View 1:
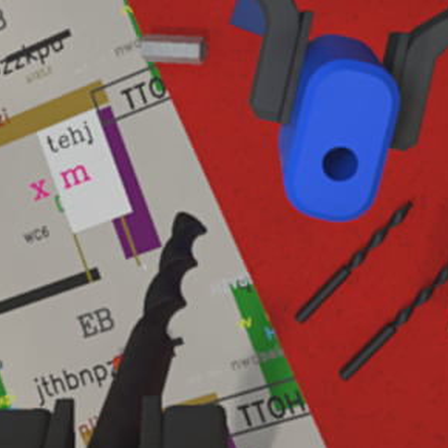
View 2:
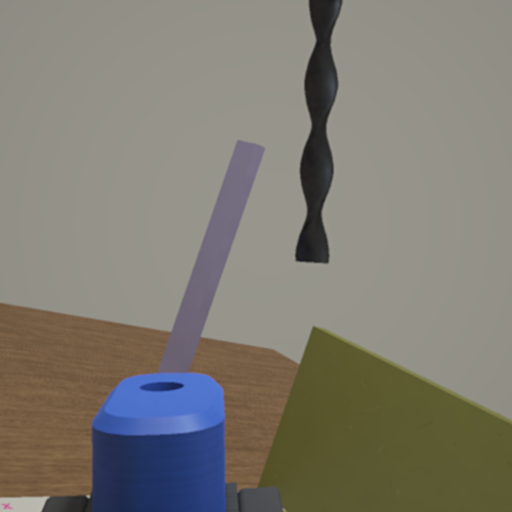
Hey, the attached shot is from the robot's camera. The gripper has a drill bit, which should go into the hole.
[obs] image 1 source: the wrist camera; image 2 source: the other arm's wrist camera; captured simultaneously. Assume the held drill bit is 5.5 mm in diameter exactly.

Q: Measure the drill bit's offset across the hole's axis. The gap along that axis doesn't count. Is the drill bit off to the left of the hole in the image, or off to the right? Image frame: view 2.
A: It's off to the right.

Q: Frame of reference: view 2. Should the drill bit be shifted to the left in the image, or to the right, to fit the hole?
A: It should be shifted to the left.

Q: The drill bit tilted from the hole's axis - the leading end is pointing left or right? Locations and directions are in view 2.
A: left

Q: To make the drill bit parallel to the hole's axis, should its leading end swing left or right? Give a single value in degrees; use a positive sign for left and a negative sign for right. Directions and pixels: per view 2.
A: -3.7

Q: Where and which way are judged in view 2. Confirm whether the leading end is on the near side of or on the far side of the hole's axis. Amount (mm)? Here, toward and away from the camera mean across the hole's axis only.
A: 10.9 mm to the far side

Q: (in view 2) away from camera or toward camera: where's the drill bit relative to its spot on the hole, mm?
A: away from camera, 10.9 mm

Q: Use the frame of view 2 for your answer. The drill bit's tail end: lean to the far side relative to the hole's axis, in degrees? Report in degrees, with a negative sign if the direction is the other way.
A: 0.0
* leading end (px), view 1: [191, 223]
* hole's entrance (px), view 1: [340, 164]
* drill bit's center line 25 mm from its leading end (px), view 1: [170, 286]
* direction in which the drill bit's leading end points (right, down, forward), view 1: [0.07, -0.12, 0.99]
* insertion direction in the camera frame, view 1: [0.00, -0.14, 0.99]
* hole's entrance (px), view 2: [161, 386]
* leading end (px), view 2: [311, 262]
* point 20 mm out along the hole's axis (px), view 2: [160, 245]
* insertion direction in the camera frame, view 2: [0.01, 1.00, -0.02]
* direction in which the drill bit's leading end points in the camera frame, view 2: [-0.05, 1.00, -0.02]
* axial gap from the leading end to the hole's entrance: 16.8 mm
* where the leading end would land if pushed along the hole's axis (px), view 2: [313, 368]
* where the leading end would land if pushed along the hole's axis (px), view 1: [195, 189]
